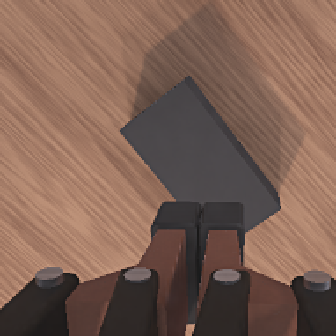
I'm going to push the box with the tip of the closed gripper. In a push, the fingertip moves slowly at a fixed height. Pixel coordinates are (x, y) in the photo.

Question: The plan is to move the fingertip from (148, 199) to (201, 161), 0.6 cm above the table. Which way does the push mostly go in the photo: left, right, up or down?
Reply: right

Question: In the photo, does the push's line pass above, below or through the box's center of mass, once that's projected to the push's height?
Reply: Through it

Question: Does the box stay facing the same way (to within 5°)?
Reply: Yes
